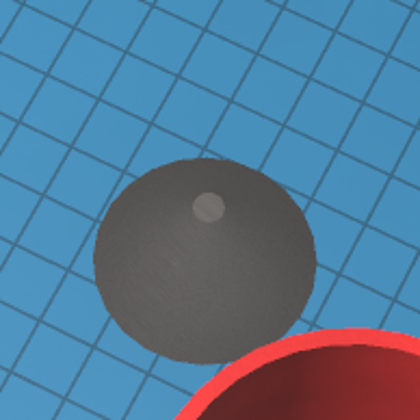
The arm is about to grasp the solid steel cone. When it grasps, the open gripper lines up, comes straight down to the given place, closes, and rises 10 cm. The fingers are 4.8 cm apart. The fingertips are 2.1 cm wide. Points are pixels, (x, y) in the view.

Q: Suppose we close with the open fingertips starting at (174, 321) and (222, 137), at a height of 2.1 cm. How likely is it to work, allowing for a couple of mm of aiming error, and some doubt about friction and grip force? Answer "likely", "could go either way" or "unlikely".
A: could go either way
